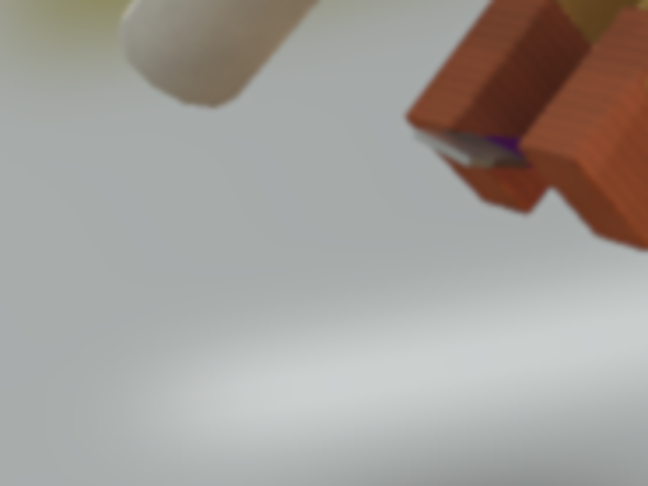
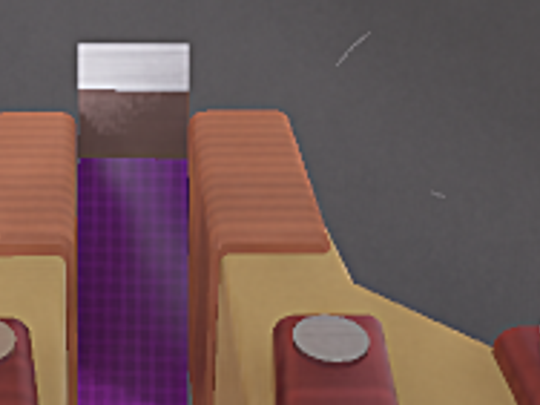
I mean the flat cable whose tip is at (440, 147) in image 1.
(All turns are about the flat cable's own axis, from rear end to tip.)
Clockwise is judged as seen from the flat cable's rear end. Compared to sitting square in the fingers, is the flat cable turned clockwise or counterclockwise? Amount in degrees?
8.7 degrees counterclockwise

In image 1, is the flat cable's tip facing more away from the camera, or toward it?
toward

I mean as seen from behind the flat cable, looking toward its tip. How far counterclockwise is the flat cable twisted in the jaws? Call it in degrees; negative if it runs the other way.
8.7

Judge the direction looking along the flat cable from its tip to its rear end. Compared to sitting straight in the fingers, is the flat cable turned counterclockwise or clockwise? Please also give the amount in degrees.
8.7 degrees clockwise
